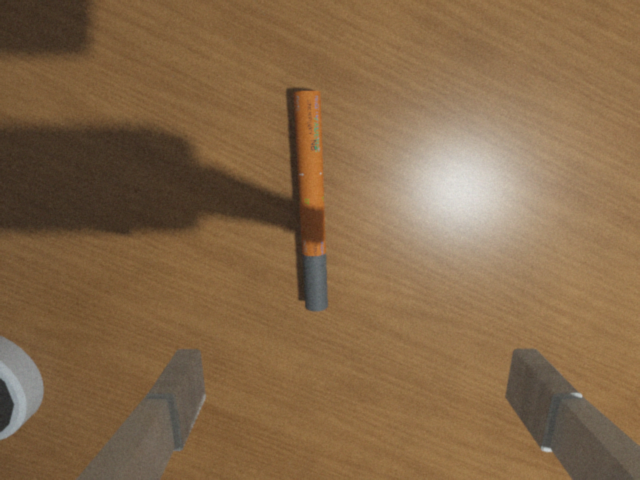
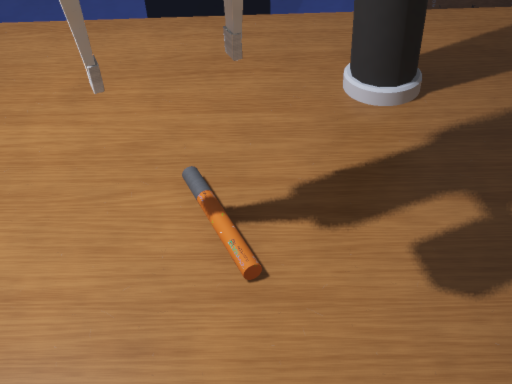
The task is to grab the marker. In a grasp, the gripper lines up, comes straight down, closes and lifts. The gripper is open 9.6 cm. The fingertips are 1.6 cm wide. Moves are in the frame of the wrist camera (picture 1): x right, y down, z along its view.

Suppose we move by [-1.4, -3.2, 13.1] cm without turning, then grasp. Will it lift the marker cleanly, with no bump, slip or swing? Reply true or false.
true
